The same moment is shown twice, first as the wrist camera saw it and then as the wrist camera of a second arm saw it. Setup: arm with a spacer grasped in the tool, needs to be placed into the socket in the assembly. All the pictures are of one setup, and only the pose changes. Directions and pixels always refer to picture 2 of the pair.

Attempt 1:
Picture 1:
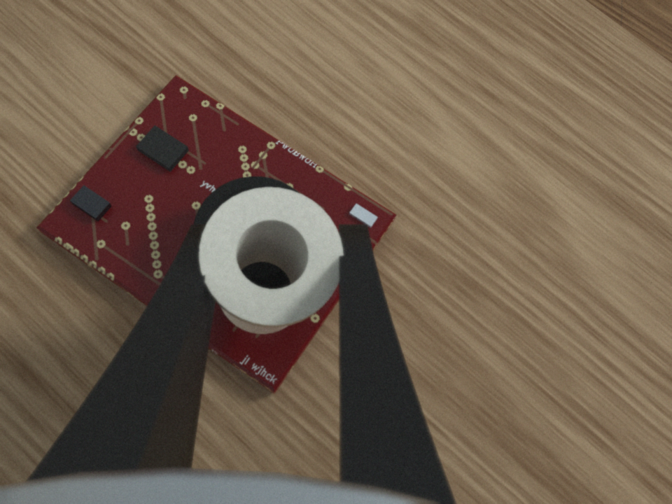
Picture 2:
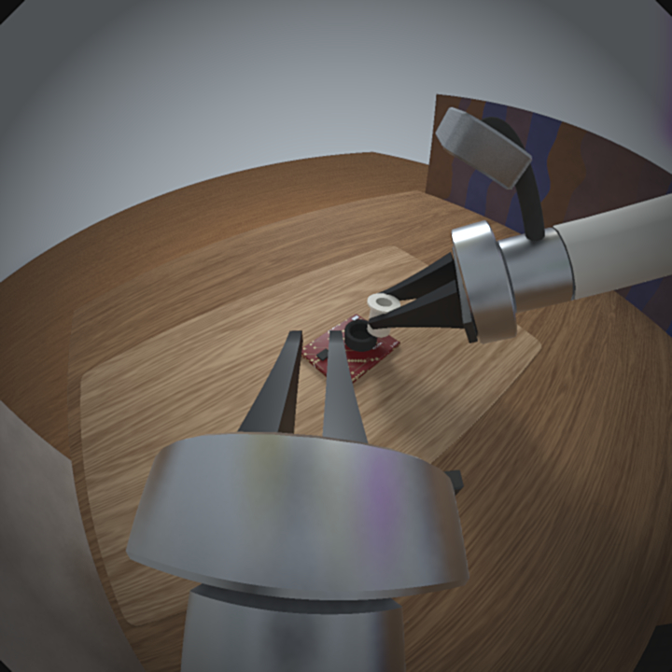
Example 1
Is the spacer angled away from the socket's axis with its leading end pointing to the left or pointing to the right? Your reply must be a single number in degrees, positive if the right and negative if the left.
-3
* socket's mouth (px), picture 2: (361, 330)
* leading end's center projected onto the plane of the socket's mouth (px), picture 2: (378, 331)
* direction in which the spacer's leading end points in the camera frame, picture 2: [-0.07, 0.76, 0.65]

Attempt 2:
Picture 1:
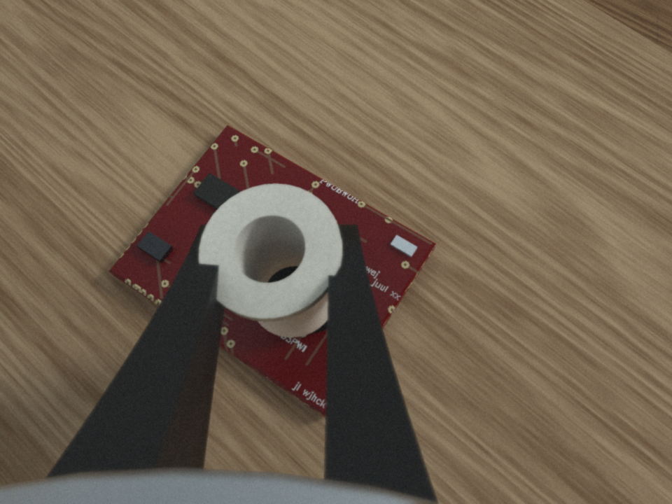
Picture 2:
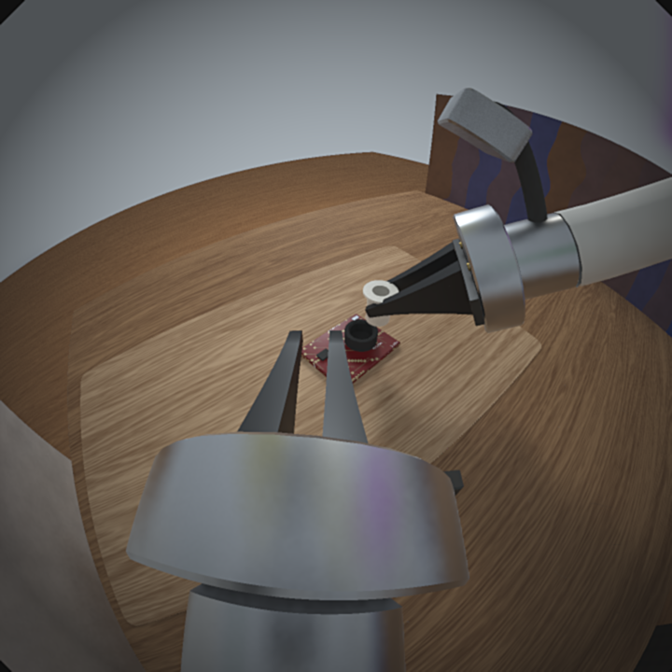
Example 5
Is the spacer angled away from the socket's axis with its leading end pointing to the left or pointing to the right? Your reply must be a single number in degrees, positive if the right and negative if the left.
0
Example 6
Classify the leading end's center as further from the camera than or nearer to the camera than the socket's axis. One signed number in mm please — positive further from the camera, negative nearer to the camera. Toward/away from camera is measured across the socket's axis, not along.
-1
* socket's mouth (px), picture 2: (361, 330)
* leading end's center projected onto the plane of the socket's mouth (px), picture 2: (375, 332)
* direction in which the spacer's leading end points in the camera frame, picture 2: [0.00, 0.67, 0.75]

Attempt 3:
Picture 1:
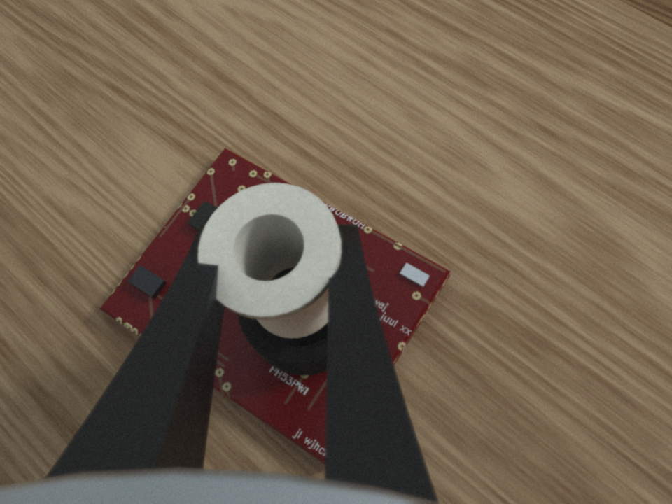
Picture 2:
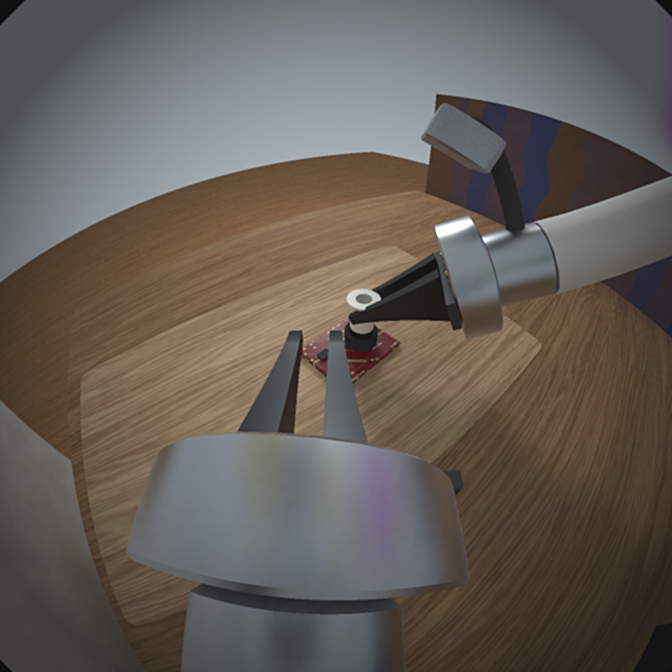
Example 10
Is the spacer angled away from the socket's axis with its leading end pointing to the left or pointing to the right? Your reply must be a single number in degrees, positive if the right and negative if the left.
0
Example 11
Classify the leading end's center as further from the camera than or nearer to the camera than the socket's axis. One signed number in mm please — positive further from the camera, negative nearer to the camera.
0
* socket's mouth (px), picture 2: (361, 330)
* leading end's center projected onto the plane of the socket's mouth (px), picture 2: (361, 330)
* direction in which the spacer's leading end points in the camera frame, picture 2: [-0.01, 0.70, 0.71]
